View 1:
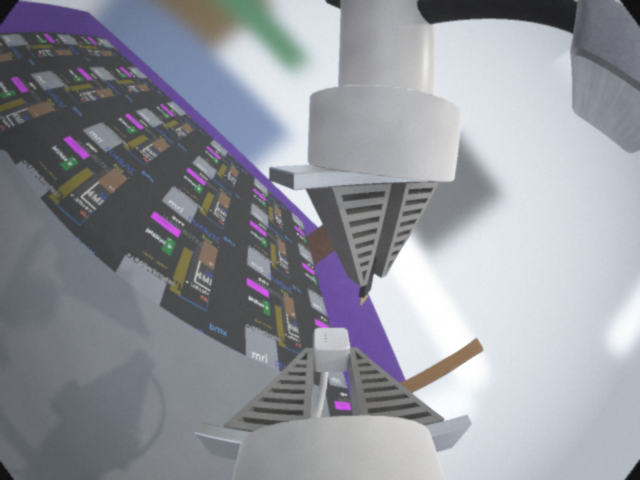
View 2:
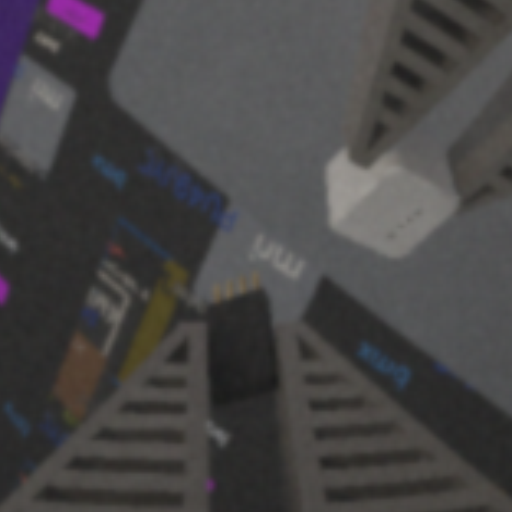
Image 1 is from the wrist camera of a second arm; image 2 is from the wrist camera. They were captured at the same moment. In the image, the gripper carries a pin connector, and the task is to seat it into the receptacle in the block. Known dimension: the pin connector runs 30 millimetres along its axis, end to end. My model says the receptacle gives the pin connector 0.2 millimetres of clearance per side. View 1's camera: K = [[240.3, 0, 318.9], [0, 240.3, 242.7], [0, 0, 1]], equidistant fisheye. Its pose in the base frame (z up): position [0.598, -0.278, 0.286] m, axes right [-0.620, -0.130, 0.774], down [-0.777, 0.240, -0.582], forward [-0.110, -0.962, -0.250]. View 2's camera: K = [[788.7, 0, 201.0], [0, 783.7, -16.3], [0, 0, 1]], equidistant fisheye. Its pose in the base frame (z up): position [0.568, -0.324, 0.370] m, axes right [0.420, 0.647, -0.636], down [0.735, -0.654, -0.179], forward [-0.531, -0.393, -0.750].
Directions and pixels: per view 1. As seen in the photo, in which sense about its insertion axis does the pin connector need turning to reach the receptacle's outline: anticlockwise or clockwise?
anticlockwise
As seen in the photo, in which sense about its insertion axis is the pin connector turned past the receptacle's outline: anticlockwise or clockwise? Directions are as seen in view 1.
clockwise
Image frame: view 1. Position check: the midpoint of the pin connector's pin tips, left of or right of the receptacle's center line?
right
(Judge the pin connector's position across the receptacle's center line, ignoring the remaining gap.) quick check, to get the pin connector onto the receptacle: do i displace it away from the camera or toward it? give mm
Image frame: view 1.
toward the camera, 25.7 mm
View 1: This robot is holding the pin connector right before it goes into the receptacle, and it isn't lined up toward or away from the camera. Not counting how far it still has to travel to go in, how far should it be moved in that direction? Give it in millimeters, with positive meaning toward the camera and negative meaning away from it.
+25.7 mm
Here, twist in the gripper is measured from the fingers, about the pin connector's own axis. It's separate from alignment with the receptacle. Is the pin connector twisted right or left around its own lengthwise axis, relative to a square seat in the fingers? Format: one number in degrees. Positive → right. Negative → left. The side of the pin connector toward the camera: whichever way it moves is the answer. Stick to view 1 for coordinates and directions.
23
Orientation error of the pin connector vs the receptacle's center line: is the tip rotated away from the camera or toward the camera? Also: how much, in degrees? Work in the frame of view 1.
away, 10°
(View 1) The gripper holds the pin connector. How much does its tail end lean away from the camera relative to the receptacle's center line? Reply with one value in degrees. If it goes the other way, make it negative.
-10
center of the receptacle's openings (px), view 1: (325, 337)
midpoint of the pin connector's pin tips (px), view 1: (363, 301)
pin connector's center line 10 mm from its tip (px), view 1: (365, 288)
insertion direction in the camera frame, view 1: [0.00, 0.97, 0.24]
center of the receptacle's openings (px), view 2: (405, 224)
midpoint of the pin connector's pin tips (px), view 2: (236, 280)
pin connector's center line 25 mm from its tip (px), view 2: (241, 373)
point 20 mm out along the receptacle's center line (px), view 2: (419, 302)
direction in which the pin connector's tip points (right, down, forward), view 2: [0.00, -0.30, 0.95]
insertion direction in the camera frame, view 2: [0.07, -0.46, 0.88]
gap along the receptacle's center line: 9.9 mm
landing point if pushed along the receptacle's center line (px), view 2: (238, 243)
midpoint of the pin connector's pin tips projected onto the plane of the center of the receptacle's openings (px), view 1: (362, 315)
